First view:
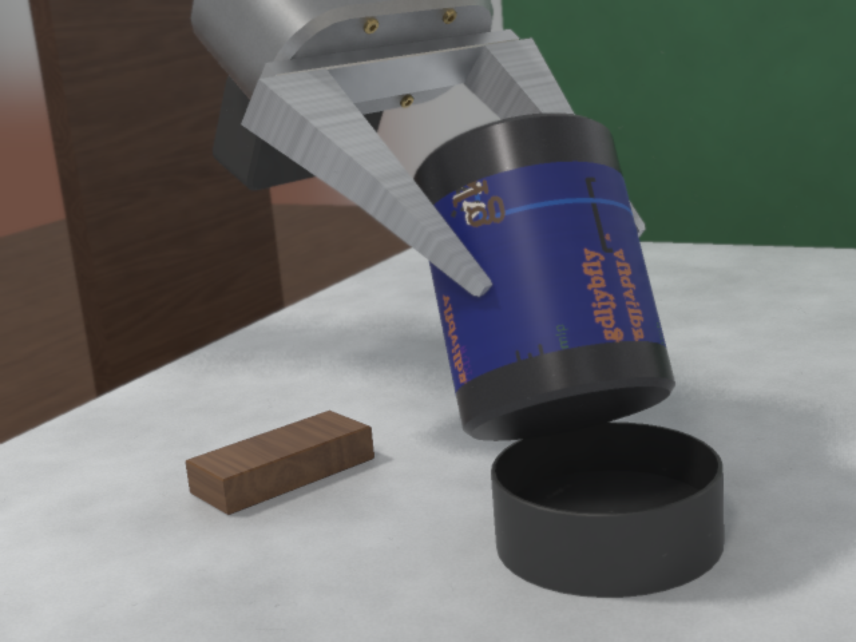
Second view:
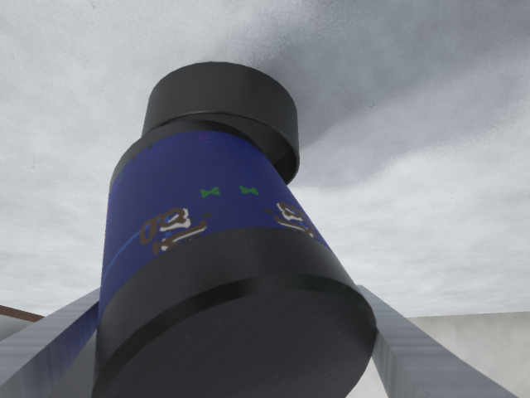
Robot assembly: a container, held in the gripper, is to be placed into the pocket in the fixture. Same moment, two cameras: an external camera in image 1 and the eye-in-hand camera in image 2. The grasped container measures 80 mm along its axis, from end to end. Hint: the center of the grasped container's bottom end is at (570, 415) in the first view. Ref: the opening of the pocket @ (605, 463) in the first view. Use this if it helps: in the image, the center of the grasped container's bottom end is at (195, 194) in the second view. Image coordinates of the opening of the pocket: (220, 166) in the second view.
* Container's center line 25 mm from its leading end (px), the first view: (550, 331)

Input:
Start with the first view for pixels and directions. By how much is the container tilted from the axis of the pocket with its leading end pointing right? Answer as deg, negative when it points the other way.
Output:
10

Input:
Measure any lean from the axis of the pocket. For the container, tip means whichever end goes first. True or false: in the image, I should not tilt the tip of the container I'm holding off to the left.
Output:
False
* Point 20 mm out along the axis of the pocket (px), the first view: (602, 398)
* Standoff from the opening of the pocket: 16.5 mm
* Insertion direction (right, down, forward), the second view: [0.00, -0.88, 0.48]
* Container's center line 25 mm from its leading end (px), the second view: (206, 233)
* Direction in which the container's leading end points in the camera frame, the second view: [-0.30, -0.52, 0.80]

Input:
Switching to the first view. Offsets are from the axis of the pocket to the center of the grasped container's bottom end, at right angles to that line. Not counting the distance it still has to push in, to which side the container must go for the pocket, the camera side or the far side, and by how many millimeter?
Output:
To the far side, 3.2 mm.
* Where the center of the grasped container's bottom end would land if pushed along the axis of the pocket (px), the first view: (572, 469)

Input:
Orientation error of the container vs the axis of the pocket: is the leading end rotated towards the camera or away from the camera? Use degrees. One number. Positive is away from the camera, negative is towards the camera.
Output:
-31

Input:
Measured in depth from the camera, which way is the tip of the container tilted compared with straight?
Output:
Toward the camera
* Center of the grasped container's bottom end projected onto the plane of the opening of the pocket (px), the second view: (199, 158)

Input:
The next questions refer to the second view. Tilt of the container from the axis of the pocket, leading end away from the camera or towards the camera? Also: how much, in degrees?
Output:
30° away

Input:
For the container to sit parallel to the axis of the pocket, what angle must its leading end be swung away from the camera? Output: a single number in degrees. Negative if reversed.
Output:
-30
